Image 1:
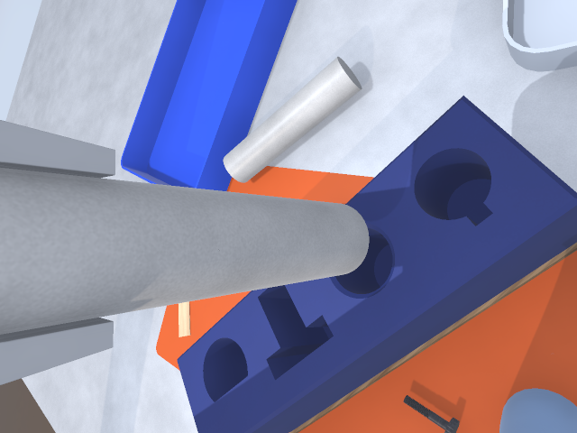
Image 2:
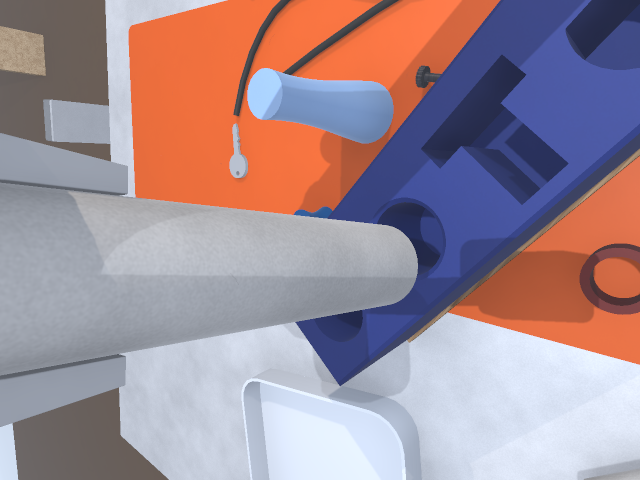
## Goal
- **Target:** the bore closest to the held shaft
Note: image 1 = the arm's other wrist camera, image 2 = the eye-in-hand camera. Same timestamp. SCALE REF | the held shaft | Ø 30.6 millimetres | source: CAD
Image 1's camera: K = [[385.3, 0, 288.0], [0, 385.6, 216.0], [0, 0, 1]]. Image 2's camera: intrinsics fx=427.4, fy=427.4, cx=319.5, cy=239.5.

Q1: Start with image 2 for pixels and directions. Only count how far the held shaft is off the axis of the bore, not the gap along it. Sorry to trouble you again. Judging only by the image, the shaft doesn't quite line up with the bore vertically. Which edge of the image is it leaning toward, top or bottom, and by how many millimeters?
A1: Bottom, 6.5 mm

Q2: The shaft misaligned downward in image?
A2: Yes

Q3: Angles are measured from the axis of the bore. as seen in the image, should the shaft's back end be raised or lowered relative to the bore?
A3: it should be lowered.

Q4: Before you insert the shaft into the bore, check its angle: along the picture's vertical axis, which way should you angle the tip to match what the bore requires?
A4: Up

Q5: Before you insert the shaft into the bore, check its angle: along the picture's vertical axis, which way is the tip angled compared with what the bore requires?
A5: Down
